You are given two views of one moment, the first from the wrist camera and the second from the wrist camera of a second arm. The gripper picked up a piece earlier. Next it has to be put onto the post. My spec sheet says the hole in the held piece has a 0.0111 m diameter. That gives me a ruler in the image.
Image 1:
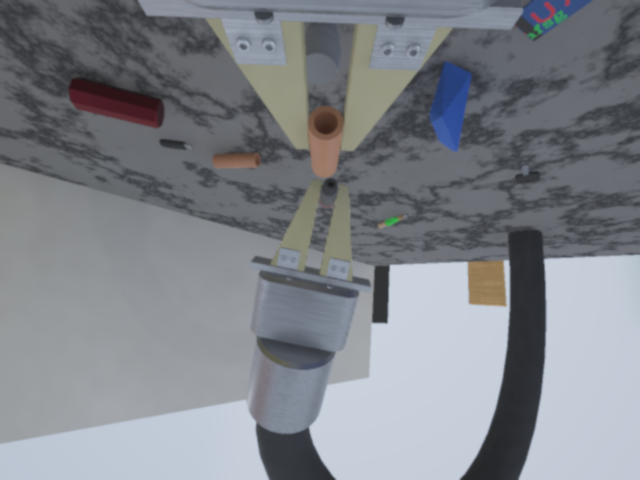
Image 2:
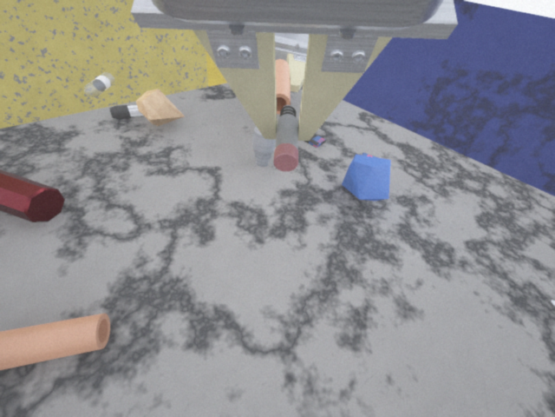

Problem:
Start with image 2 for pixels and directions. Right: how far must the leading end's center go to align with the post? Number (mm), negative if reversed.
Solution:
6.6

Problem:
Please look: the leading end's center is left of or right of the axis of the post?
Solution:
left

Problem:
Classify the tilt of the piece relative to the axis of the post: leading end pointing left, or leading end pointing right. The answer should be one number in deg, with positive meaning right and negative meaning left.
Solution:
2

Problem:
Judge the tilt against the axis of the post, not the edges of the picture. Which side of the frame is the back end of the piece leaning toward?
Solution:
Left

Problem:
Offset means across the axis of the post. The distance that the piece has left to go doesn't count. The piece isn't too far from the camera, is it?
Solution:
Yes, it is.
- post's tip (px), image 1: (330,183)
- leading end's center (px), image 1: (324,165)
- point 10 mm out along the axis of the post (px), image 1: (332,179)
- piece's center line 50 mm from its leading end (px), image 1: (325,128)
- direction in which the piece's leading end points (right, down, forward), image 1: [-0.01, 0.11, 0.99]
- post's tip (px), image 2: (288,110)
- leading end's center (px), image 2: (279,104)
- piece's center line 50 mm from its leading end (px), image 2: (279,72)
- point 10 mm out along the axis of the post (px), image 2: (288,102)
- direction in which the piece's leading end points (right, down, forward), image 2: [-0.01, 0.80, -0.60]
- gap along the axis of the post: 17.1 mm
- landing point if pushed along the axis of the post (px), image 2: (277,117)
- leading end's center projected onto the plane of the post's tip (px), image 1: (323,174)
